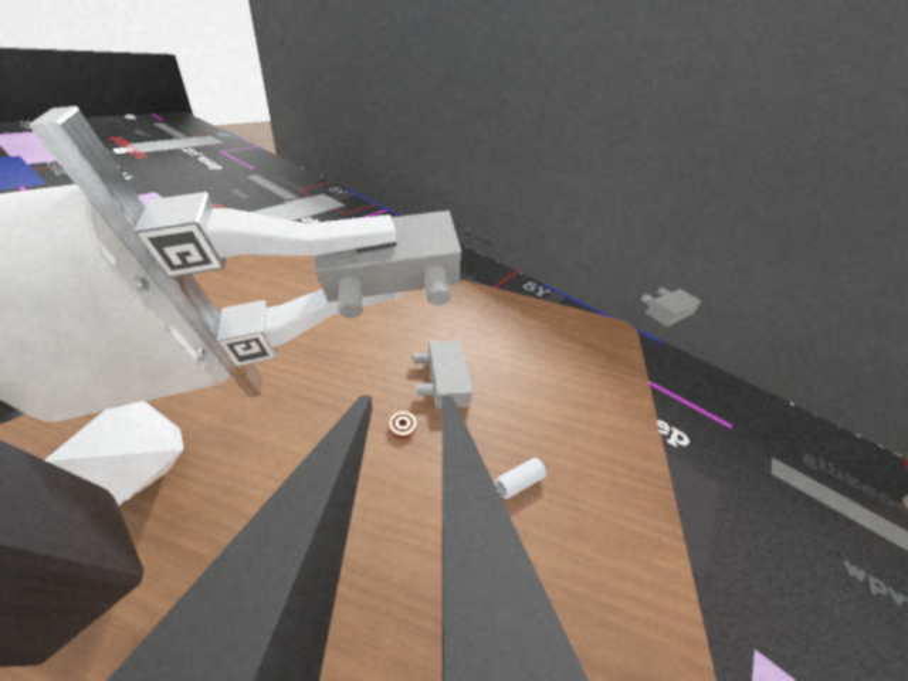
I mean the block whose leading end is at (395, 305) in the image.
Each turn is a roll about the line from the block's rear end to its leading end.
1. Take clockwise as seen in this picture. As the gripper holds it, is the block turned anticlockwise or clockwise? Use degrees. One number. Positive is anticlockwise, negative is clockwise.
1

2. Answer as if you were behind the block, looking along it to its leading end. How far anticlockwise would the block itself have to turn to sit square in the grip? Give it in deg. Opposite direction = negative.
1
